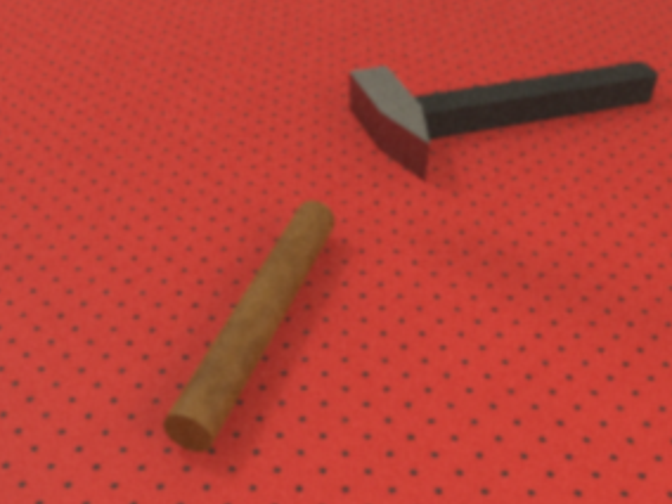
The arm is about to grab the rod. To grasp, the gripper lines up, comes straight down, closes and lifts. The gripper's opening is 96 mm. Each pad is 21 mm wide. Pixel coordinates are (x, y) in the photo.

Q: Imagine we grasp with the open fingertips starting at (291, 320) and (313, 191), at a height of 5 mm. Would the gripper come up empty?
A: Yes.
